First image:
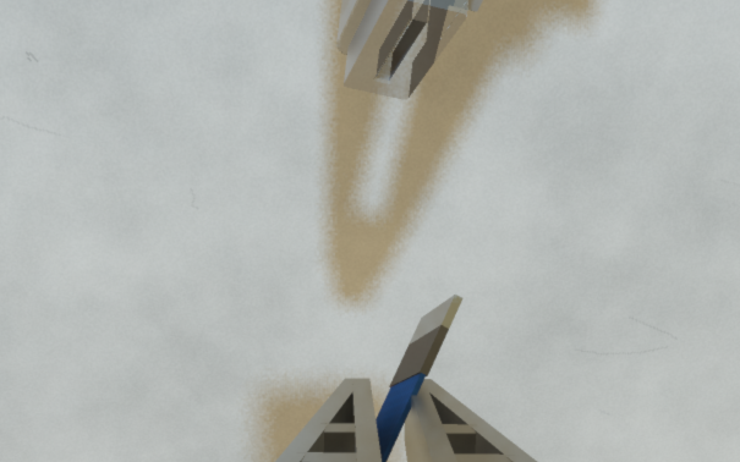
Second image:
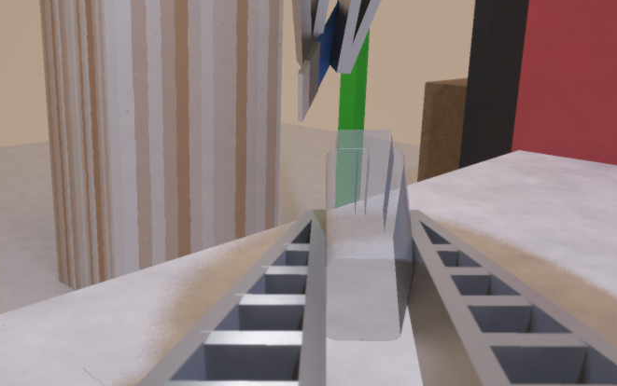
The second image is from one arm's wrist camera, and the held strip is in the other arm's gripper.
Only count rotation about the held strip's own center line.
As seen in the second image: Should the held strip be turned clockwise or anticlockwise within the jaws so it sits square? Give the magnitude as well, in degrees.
13 degrees clockwise
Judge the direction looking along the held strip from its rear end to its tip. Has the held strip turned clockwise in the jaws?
Yes
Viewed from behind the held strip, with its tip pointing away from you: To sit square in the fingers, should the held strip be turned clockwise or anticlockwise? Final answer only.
Anticlockwise
